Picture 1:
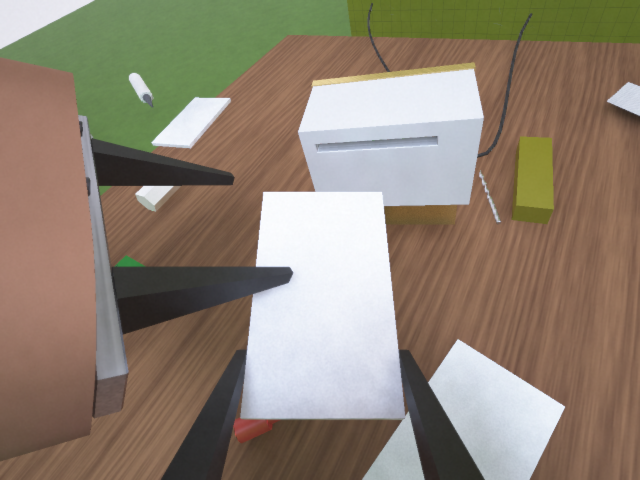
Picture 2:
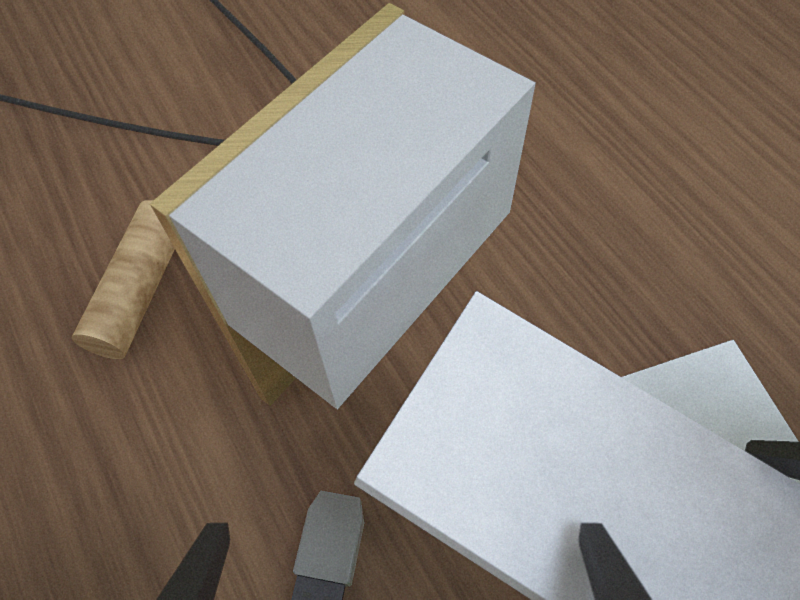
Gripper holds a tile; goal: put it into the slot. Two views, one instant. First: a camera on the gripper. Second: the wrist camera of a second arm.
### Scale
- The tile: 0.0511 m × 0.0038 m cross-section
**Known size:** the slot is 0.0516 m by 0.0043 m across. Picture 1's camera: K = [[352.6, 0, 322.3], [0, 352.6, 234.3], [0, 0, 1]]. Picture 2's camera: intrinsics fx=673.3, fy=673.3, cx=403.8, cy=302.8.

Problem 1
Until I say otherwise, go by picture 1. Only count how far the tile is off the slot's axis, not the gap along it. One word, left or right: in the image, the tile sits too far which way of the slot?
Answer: left

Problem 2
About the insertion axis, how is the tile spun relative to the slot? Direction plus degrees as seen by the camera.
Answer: CW 12°

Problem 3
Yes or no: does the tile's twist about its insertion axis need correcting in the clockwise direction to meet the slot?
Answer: No

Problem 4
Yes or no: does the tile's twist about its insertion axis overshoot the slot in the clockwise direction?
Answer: Yes

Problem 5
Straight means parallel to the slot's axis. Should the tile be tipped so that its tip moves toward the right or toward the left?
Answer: Its tip should move toward the right.

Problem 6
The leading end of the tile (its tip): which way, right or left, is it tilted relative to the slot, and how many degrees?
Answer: Left, 10°

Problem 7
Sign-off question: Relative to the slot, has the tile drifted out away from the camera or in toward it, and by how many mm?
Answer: Out away from the camera, 16.7 mm

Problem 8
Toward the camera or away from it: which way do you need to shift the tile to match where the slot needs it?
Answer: Toward

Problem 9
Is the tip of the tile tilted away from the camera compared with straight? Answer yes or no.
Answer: no

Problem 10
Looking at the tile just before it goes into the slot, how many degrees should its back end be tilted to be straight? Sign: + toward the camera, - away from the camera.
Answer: +7°
